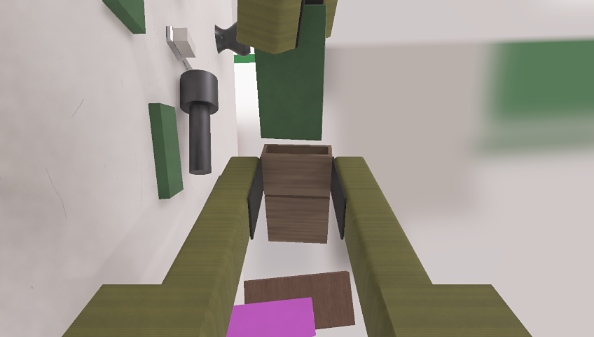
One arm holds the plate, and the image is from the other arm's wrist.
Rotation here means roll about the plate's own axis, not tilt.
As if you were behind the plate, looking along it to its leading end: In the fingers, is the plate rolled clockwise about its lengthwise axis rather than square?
No
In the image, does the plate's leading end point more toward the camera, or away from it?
Away
